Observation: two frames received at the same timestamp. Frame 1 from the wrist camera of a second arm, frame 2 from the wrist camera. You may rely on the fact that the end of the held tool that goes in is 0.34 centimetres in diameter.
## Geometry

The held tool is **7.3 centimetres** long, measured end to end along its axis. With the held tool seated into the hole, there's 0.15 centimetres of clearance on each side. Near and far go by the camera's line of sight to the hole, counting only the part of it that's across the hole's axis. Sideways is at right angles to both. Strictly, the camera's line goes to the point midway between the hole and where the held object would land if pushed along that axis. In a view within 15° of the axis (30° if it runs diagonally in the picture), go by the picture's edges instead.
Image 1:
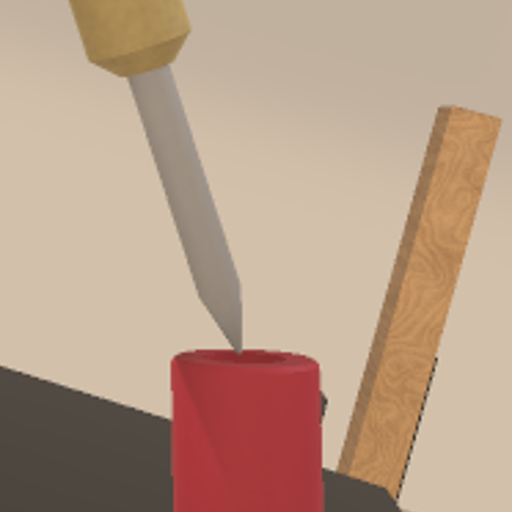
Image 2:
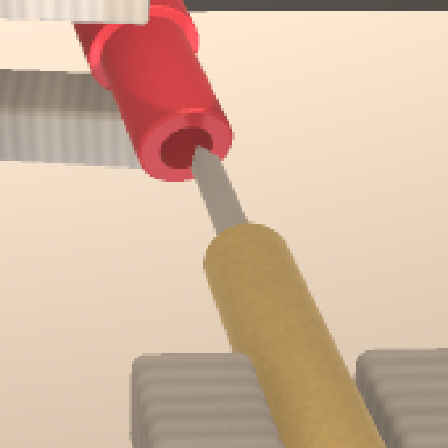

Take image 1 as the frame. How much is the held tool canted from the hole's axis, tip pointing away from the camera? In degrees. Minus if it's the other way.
+11

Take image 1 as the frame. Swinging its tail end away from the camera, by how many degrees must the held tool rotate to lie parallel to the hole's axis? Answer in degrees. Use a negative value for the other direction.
+11

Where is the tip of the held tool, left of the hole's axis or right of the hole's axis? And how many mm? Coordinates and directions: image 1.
0 mm

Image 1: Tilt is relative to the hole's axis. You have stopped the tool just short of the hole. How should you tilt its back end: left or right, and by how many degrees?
Right, 16°

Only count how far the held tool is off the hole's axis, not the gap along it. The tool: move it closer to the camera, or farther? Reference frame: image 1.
Closer

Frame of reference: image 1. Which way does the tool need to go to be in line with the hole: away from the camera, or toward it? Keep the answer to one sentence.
It needs to go toward the camera.
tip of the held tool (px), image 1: x=239, y=352
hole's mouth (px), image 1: x=244, y=357
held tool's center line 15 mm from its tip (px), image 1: x=181, y=174
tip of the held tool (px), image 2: x=198, y=147
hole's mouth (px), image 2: x=186, y=148
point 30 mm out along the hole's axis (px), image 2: x=278, y=358
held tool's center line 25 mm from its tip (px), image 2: x=245, y=258
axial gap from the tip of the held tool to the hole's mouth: 0 mm
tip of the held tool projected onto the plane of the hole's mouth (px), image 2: x=197, y=146
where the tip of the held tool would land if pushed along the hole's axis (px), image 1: x=239, y=355

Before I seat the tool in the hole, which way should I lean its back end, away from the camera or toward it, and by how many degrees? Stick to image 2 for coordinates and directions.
Away from the camera, by 20 degrees.

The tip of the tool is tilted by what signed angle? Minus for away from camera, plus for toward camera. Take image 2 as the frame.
-20°
